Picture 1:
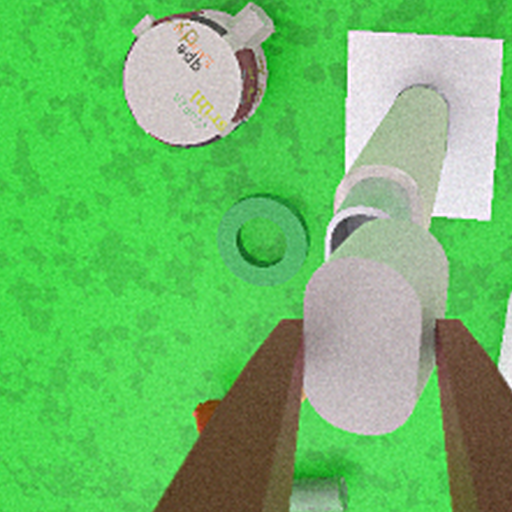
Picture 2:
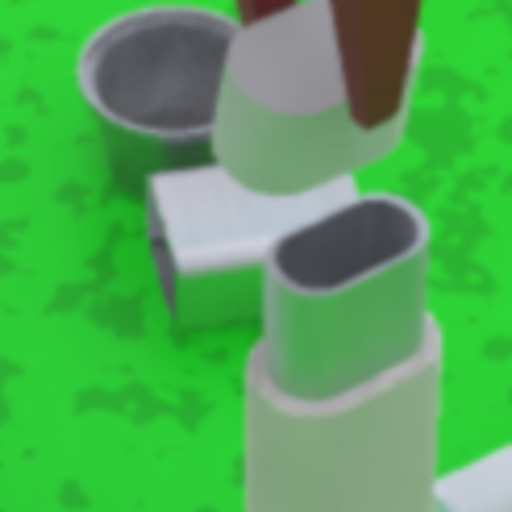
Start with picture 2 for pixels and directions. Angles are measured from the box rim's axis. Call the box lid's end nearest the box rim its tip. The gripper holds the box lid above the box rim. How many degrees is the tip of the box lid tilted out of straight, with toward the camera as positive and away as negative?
-6°
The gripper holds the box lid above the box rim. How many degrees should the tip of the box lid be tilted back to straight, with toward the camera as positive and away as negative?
+6°
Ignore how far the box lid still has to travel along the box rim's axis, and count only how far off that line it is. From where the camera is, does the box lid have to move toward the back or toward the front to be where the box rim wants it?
front
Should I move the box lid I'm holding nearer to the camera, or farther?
I should move it nearer.
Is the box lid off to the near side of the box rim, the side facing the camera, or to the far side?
far
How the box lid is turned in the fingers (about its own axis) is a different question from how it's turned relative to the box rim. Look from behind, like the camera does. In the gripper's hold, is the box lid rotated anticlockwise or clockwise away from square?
It's rotated clockwise by 3 degrees.
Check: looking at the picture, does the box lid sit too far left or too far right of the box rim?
Too far left
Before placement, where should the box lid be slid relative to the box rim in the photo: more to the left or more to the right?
It should be slid more to the right.
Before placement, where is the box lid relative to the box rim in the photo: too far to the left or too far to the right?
It's too far to the left.
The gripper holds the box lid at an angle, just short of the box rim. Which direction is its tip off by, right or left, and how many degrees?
Left, 7 degrees
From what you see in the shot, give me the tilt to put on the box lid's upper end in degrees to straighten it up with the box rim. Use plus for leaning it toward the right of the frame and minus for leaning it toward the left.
-7°
